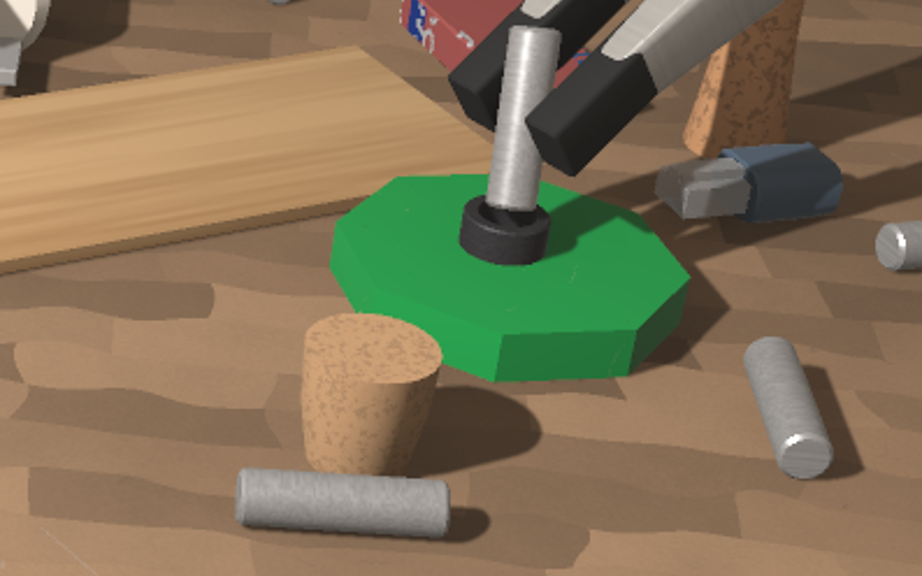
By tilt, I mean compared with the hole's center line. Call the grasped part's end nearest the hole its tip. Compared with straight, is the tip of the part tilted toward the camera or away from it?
The tip is tilted 21° toward the camera.

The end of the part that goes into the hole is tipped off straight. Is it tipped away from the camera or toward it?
toward

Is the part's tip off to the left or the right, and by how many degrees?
The right, 2°

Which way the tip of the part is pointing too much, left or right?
It points too much to the right.
